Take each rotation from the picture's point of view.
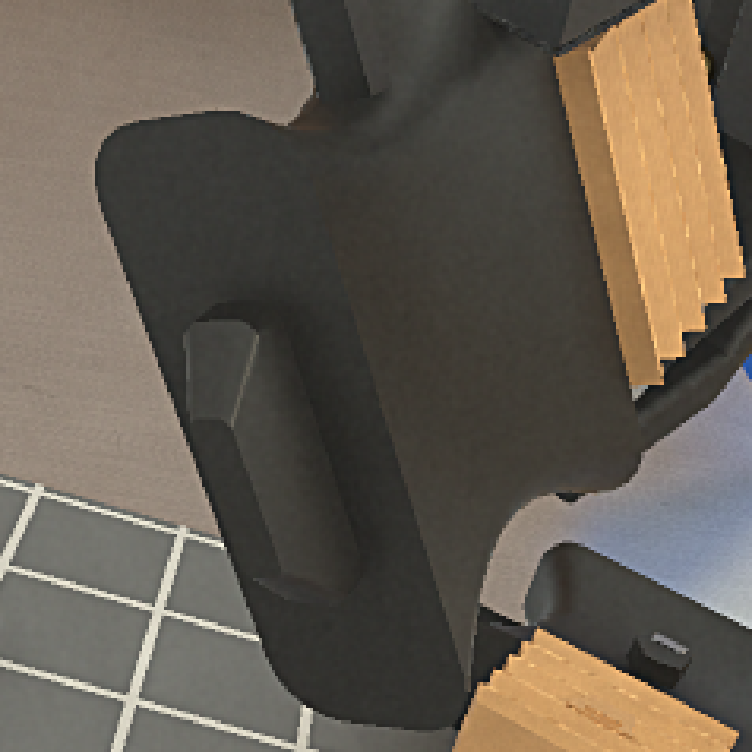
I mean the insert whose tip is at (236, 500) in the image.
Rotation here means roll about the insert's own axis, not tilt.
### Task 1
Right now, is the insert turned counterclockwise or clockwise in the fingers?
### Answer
counterclockwise

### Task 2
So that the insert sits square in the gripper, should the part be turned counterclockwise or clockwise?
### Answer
clockwise
